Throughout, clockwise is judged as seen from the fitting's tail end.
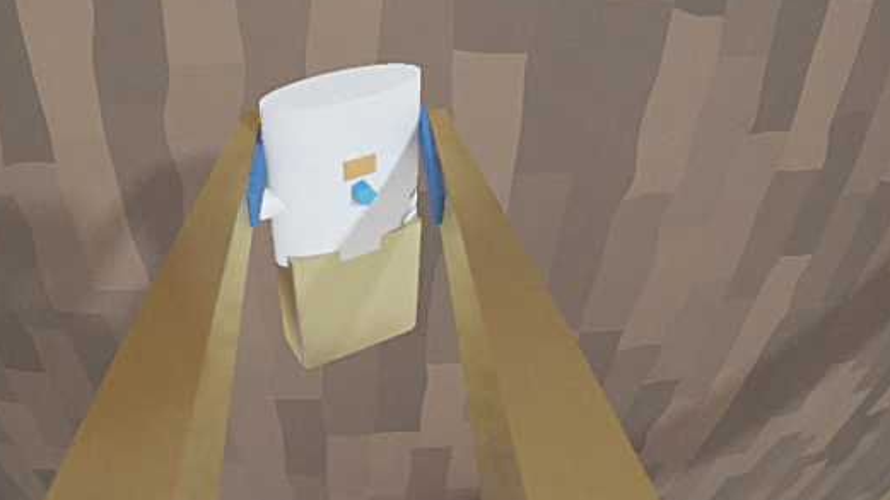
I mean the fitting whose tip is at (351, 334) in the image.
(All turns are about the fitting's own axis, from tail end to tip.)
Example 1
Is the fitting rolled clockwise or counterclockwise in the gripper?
counterclockwise
